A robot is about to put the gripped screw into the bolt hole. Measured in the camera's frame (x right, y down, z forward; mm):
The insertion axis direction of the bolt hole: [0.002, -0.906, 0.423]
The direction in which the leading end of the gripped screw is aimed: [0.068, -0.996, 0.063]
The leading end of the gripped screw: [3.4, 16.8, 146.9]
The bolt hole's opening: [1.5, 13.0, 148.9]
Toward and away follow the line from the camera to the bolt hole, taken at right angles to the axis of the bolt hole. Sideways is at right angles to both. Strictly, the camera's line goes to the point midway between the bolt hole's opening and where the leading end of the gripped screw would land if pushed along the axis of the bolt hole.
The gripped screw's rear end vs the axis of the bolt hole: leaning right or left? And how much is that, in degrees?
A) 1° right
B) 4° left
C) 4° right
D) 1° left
B

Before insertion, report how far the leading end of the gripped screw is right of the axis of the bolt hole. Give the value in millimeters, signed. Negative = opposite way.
+2

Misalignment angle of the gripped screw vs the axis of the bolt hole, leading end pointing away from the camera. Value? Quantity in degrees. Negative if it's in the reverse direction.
-21
